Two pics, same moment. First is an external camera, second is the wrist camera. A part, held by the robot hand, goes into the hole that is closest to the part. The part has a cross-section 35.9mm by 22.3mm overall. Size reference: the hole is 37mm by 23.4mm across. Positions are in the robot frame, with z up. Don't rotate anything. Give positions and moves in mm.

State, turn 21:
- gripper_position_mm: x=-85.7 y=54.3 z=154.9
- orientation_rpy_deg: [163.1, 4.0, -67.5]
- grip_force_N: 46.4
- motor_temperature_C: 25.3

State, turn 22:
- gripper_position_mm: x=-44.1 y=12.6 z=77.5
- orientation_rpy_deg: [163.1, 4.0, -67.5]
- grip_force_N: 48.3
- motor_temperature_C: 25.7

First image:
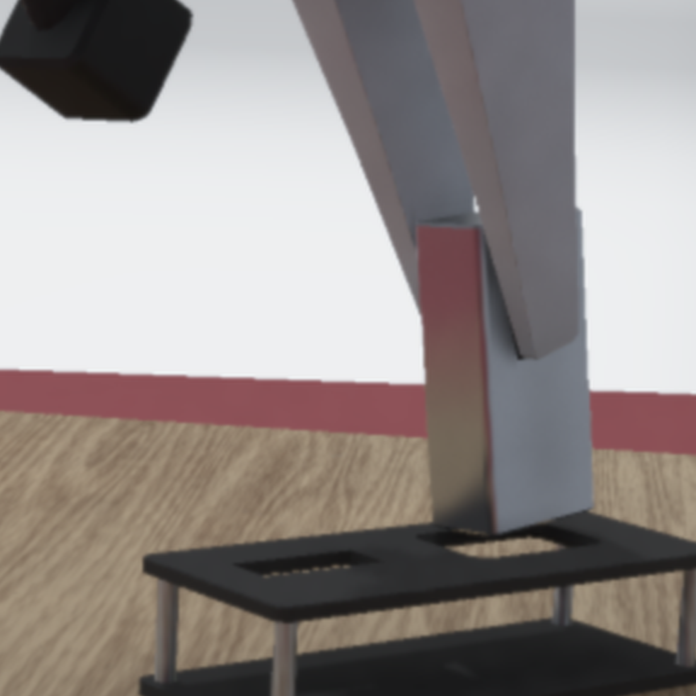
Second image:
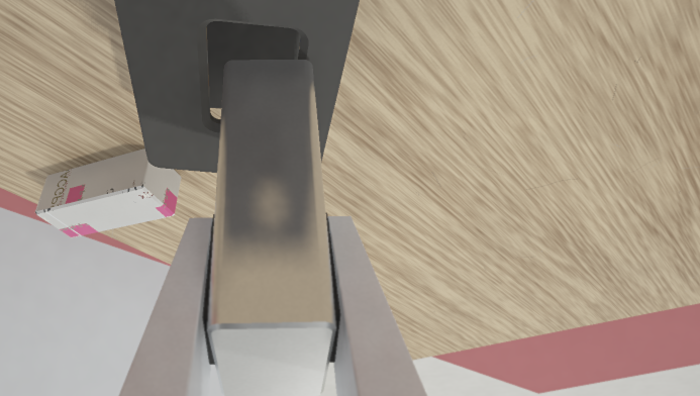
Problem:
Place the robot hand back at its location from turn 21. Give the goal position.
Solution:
x=-85.7 y=54.3 z=154.9
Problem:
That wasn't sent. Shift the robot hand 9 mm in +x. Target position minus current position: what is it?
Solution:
x=9.0 y=0.0 z=0.0
